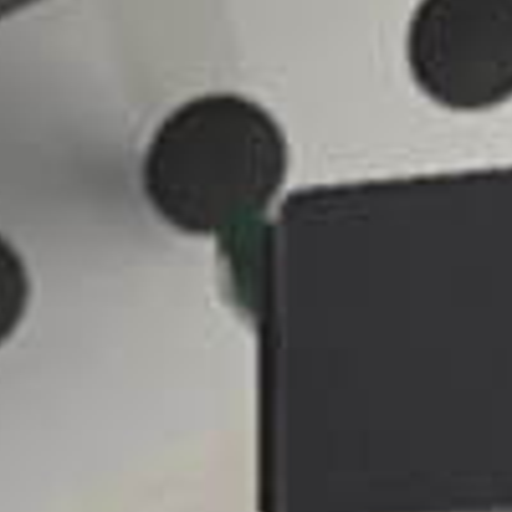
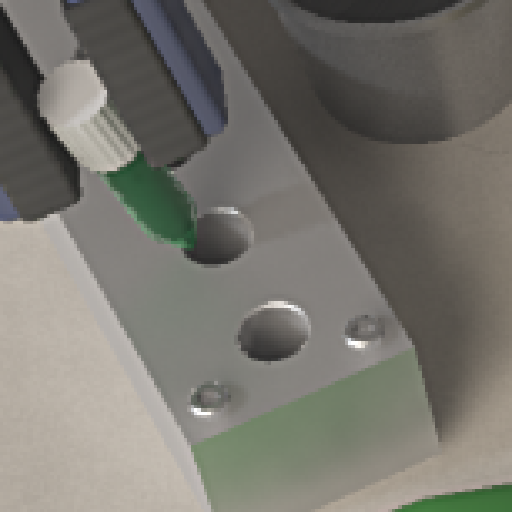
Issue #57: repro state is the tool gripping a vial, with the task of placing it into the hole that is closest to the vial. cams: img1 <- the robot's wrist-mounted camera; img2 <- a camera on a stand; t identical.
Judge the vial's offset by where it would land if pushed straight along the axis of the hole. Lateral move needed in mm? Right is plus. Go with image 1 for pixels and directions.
-1.0 mm

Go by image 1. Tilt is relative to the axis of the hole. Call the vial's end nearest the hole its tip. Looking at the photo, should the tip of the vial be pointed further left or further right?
It should be pointed further right.

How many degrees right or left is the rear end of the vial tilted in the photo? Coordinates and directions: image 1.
10° right.

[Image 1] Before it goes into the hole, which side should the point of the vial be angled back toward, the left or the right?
It should be angled back toward the right.

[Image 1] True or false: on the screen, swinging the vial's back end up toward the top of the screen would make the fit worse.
False

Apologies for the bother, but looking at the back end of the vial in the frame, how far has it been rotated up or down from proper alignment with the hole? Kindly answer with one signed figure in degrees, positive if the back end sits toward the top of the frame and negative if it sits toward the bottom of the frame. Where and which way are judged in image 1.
-10°

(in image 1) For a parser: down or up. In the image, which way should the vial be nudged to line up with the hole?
up

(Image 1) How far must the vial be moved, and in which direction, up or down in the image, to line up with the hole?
3.9 mm up
